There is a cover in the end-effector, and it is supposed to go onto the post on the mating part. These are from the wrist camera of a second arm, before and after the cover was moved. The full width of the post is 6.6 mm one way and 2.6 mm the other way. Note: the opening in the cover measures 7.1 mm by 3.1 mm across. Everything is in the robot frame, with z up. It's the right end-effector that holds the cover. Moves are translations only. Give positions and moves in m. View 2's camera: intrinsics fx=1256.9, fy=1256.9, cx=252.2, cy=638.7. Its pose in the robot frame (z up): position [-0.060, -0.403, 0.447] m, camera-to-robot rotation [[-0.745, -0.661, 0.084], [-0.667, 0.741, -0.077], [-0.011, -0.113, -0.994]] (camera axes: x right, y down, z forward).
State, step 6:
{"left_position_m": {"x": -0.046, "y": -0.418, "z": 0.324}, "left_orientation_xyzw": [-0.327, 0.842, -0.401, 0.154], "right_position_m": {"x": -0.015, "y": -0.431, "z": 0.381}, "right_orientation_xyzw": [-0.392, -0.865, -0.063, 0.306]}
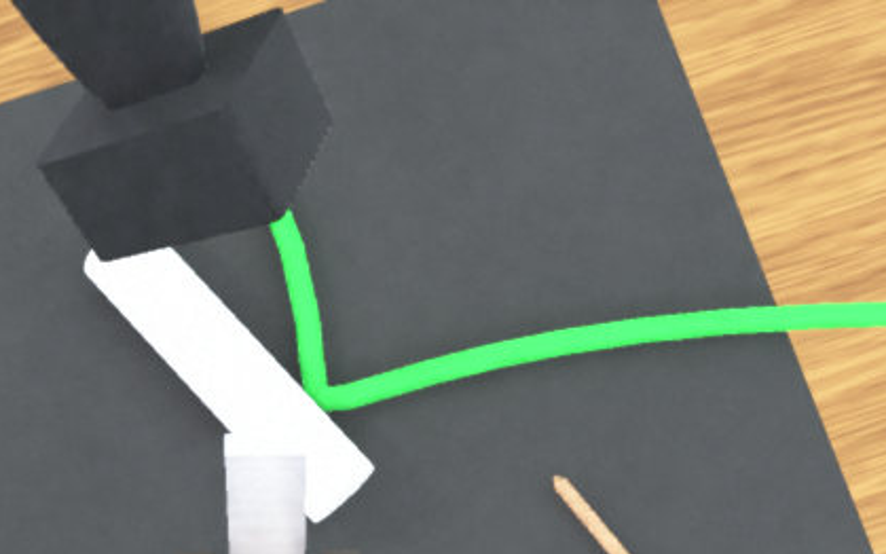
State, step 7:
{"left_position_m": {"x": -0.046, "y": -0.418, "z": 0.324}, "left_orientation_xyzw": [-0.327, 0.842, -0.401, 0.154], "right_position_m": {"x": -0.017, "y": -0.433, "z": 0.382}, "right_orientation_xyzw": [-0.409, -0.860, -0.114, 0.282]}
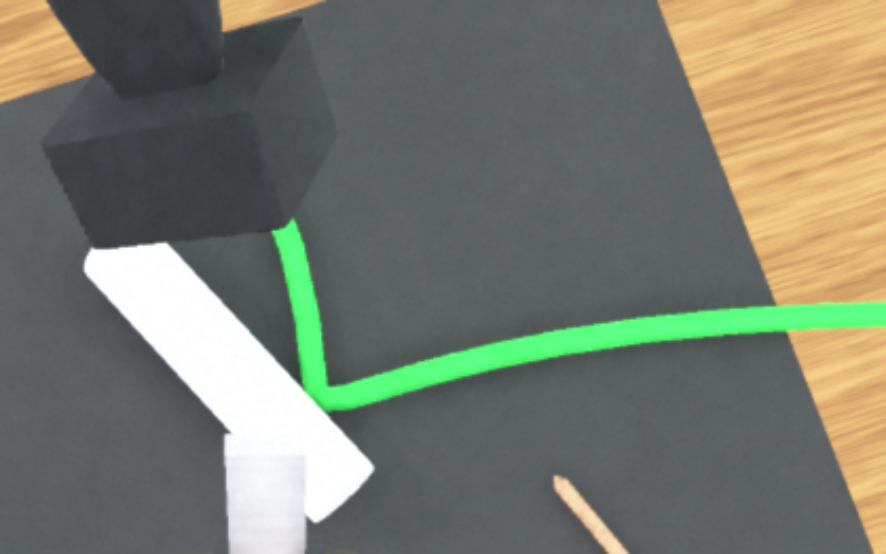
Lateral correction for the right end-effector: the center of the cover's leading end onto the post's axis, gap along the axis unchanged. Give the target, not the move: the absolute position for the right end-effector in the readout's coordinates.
{"x": -0.020, "y": -0.435, "z": 0.382}

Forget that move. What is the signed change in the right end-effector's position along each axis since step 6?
{"x": -0.002, "y": -0.002, "z": 0.001}

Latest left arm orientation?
[-0.327, 0.842, -0.401, 0.154]
